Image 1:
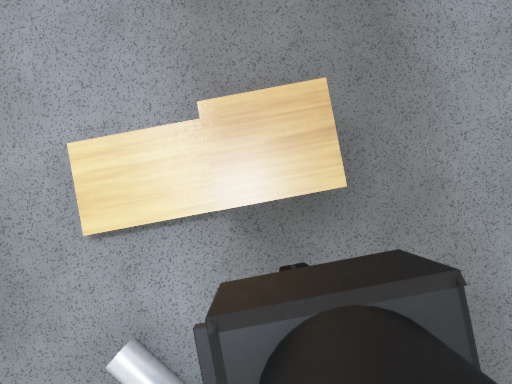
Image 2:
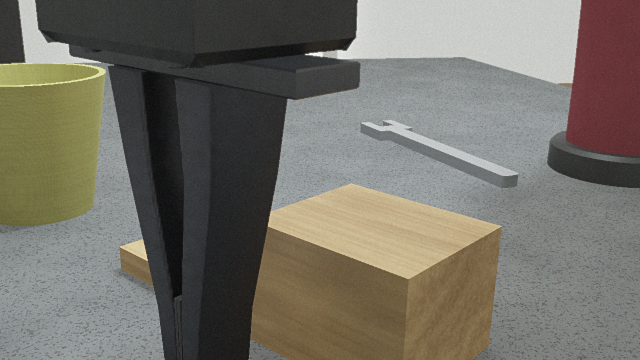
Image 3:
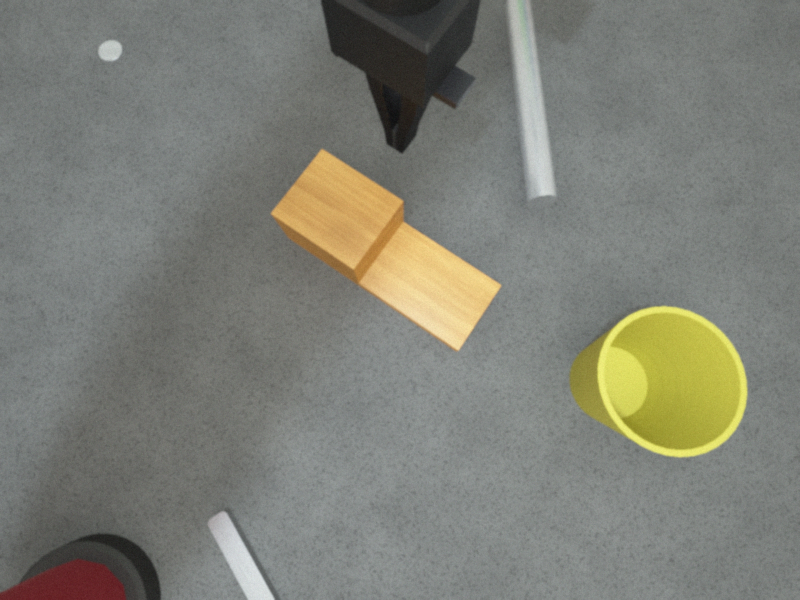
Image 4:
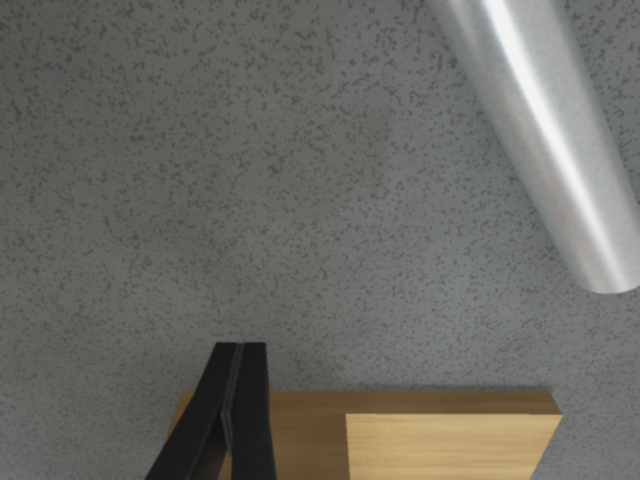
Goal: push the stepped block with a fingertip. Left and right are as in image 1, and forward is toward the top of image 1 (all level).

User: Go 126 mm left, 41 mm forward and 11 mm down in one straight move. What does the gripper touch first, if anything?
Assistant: Nothing
